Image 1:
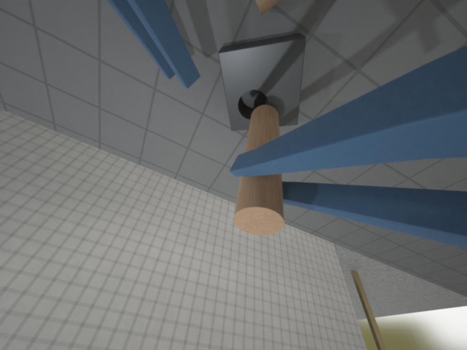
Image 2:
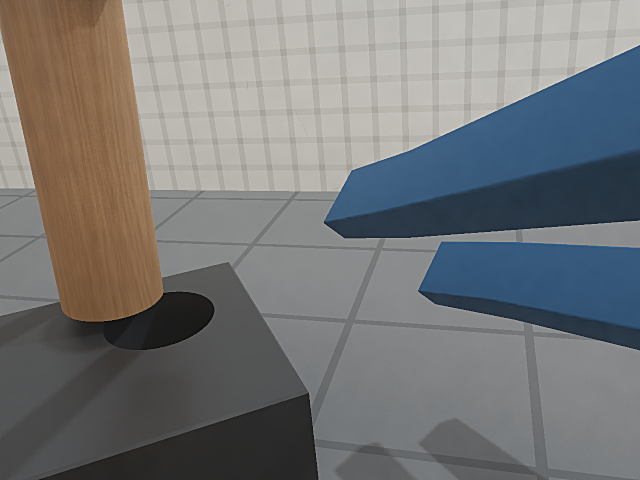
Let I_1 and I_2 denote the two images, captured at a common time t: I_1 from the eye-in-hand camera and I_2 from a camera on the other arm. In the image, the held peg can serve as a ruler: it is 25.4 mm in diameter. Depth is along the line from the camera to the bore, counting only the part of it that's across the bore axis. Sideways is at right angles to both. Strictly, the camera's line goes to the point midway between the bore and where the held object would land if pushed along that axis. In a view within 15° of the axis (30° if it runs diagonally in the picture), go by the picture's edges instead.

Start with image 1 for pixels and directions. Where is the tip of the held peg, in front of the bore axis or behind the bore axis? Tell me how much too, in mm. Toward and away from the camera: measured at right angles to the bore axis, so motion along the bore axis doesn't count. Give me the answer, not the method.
Behind, 12 mm
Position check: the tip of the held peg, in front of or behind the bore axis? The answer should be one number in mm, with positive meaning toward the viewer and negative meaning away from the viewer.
-12
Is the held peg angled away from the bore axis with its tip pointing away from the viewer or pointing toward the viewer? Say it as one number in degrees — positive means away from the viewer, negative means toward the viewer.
-0.4
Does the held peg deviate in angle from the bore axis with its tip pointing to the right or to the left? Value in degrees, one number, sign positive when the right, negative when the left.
3.6
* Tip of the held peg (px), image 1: (264, 118)
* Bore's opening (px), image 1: (252, 105)
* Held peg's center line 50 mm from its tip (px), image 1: (262, 149)
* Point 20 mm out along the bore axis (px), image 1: (252, 115)
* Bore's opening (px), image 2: (159, 318)
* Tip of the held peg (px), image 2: (113, 296)
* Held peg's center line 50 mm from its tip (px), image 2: (78, 103)
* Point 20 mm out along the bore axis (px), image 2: (143, 246)
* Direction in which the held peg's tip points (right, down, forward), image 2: [0.03, 0.92, 0.38]
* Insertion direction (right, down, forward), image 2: [0.08, 0.91, 0.41]
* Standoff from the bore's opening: 3 mm
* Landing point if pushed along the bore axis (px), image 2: (116, 307)
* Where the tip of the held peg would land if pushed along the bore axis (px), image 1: (264, 116)
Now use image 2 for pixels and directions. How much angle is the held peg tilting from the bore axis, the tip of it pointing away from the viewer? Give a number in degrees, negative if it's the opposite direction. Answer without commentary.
-0.3
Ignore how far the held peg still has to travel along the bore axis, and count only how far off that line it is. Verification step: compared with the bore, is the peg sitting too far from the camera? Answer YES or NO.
YES
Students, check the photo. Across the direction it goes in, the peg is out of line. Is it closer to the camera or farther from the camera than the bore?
Farther
